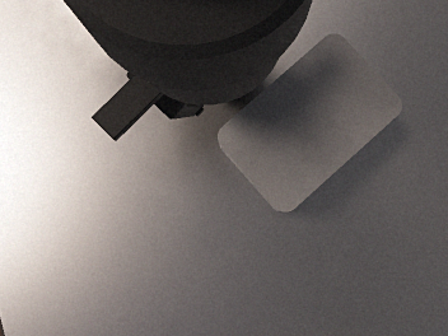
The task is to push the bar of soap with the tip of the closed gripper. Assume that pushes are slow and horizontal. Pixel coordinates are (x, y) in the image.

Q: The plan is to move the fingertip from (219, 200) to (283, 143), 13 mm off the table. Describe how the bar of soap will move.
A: It slides along with almost no turn.
